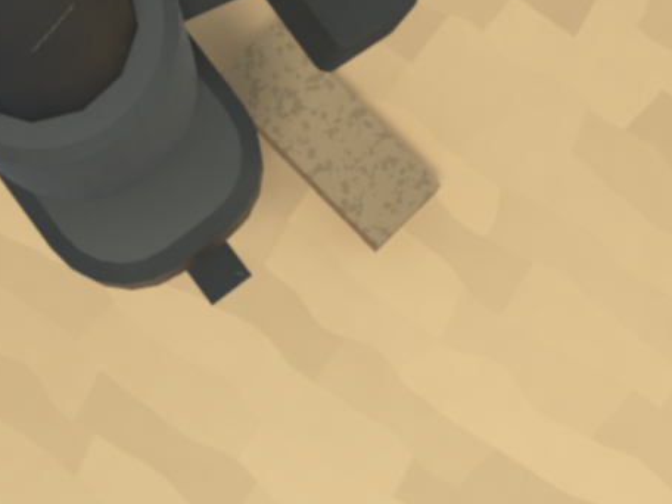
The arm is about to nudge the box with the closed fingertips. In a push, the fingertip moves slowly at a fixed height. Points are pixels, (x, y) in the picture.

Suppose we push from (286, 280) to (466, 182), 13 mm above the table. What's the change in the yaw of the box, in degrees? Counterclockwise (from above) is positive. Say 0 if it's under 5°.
39
